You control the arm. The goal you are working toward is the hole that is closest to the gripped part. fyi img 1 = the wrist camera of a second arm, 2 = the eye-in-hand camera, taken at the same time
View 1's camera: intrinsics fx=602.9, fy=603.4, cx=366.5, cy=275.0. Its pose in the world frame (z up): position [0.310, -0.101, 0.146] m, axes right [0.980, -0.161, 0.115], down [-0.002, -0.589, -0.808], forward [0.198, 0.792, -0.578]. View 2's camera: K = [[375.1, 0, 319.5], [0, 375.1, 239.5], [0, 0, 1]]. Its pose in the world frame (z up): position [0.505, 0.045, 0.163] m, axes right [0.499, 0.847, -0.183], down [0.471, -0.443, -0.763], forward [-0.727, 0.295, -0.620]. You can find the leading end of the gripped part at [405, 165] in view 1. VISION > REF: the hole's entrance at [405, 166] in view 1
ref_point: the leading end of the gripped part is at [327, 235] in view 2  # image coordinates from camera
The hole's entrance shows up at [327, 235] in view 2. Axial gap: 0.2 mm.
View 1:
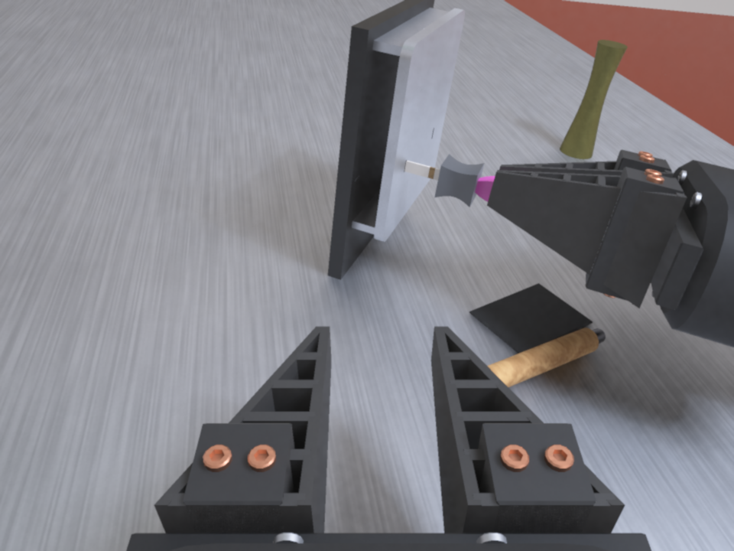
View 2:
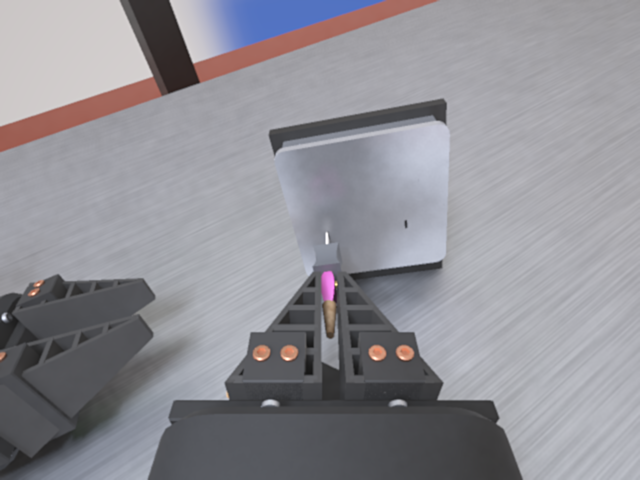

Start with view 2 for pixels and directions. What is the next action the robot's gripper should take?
It's lined up and straight, so slide it straight in.
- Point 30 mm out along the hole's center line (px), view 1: [481, 186]
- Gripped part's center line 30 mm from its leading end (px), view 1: [481, 186]
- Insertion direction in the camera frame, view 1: [-0.93, -0.30, 0.23]
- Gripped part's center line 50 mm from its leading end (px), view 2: [329, 314]
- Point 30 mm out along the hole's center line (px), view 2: [328, 278]
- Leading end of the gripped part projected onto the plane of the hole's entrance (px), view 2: [327, 235]
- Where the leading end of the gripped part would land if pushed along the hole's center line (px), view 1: [405, 165]
